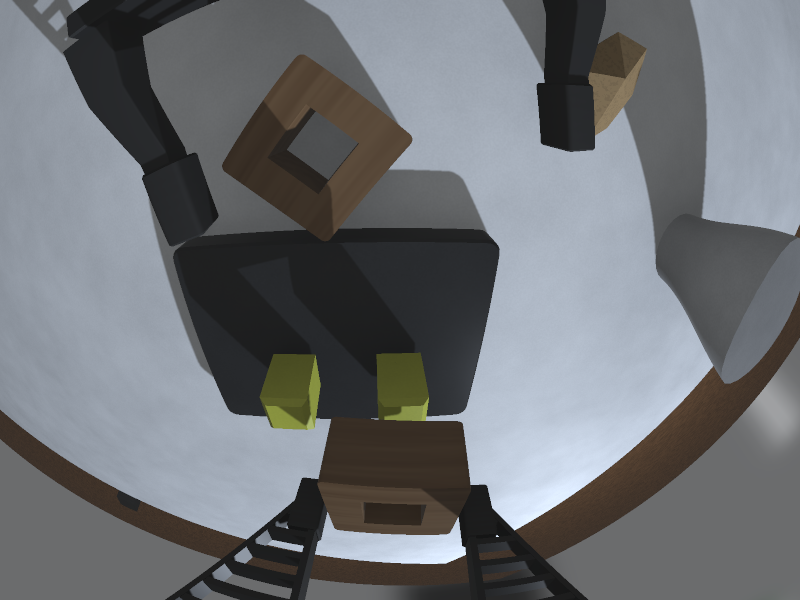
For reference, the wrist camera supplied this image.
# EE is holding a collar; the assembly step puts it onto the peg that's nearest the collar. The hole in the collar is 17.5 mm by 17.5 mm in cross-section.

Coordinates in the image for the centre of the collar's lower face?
(395, 454)
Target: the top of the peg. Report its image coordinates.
(403, 418)
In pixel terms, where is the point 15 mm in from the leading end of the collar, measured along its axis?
(393, 495)
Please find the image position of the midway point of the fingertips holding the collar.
(394, 492)
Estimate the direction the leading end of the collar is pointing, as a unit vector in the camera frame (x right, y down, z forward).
[0.04, -0.51, 0.86]
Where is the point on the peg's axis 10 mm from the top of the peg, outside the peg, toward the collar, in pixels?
(405, 442)
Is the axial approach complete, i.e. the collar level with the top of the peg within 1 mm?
no
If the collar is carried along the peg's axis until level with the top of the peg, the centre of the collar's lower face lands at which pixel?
(393, 425)
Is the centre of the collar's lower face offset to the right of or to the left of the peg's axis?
left
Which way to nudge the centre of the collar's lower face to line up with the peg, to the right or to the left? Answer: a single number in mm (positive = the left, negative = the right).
-3.6
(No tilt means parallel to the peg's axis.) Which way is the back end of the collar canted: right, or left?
It's canted left.
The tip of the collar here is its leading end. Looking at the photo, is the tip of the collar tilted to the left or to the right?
To the right.
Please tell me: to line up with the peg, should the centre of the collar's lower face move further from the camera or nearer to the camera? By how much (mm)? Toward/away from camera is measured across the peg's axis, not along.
3.5 mm nearer
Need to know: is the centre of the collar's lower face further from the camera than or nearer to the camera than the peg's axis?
further
